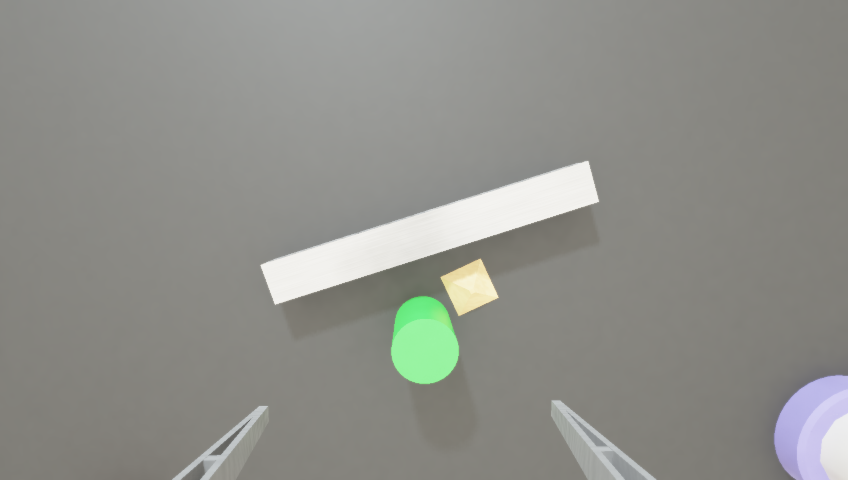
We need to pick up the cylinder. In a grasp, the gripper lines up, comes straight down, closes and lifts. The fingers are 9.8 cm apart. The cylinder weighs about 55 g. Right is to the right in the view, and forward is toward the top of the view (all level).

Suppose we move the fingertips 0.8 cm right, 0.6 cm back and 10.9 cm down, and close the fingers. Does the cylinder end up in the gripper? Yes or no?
Yes

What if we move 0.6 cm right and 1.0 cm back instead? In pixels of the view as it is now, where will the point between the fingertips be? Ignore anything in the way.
(429, 438)

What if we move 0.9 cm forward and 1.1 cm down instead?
(411, 371)

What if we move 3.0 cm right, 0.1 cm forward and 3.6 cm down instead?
(479, 363)

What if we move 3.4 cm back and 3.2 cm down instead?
(411, 445)

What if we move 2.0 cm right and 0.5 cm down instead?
(467, 401)

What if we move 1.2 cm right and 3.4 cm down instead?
(439, 367)

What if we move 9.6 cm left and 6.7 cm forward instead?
(112, 216)
